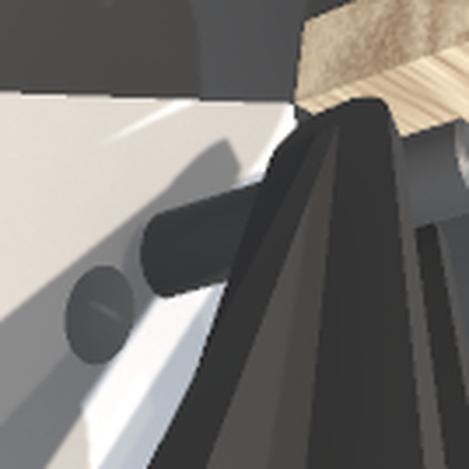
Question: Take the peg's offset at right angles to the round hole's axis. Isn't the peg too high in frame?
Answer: Yes
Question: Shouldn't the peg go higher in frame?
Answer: No
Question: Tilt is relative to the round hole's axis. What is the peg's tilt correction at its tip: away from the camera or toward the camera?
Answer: The tip needs 15.0° away from the camera.
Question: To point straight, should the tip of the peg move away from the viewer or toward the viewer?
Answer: away
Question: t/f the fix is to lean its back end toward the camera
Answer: true
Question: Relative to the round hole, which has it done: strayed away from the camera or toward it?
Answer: away
